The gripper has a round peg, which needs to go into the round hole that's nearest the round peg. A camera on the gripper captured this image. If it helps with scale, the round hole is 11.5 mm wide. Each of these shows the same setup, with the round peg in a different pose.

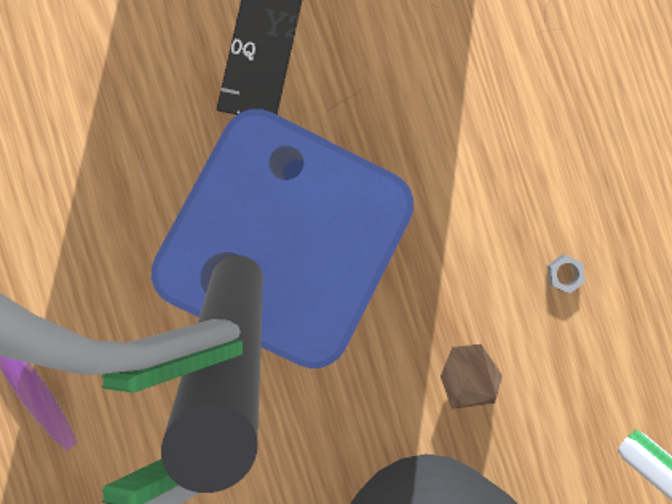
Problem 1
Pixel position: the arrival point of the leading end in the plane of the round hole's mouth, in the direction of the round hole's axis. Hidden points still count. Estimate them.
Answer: (243, 277)

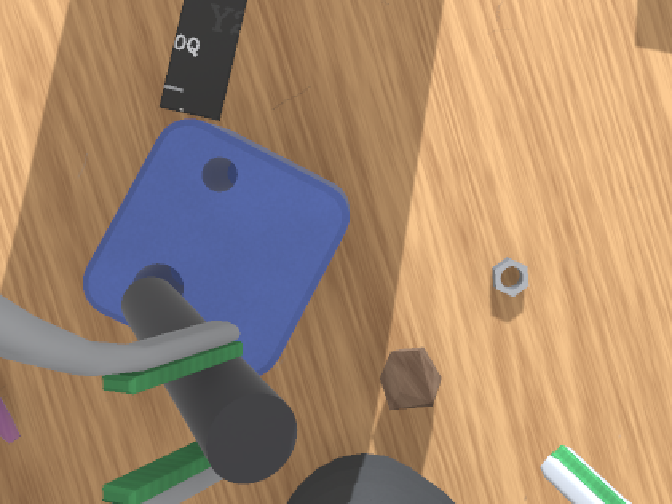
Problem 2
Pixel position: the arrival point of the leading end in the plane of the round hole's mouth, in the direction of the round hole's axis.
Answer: (167, 290)

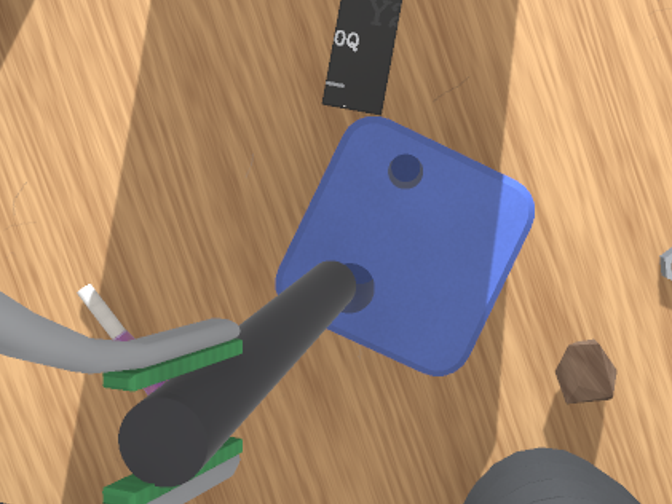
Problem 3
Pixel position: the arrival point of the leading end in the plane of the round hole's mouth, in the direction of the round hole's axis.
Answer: (334, 280)
